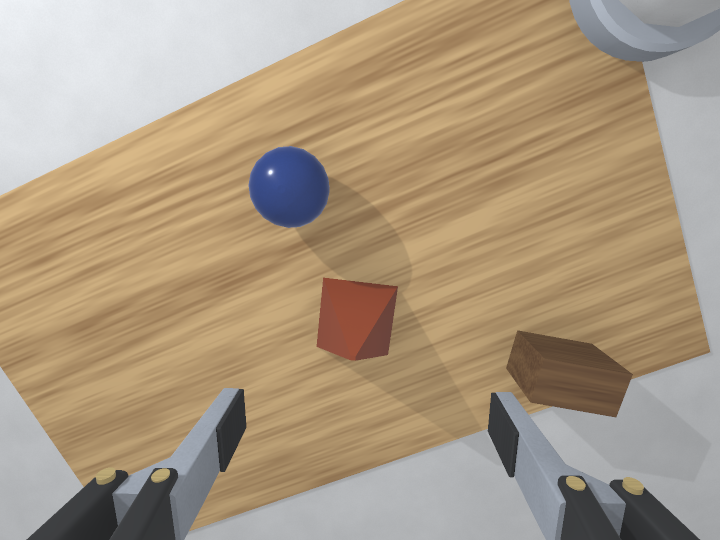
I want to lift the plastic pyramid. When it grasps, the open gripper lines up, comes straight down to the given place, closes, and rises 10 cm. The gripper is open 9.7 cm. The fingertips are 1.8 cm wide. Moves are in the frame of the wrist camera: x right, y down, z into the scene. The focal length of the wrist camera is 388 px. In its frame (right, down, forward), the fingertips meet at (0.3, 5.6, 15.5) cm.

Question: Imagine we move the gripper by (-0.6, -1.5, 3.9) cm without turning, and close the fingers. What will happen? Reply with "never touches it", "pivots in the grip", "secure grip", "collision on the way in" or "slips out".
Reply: never touches it
